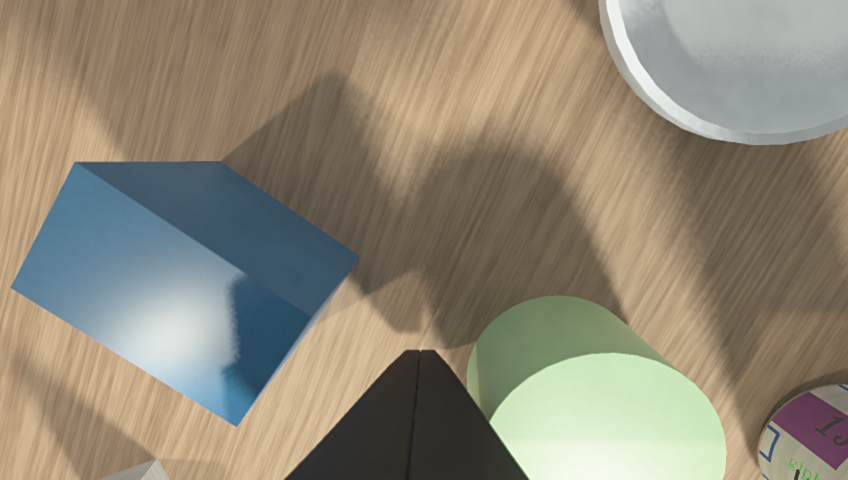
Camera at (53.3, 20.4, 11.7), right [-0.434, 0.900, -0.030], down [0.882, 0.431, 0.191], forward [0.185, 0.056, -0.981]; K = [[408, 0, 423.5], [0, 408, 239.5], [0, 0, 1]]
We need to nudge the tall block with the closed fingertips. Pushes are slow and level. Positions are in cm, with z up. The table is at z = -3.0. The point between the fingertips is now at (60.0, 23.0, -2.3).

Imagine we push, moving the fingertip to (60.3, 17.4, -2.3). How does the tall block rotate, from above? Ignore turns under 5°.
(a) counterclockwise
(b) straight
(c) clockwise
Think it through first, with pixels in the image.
The push goes from (420, 357) to (280, 299).
In the image, it goes mostly left.
The center of mass is at (226, 268). Projected to the push's height, it's at (258, 251).
The push's line passes below the center of mass.
Pushing left, below the center of mass, turns it clockwise.
Answer: c
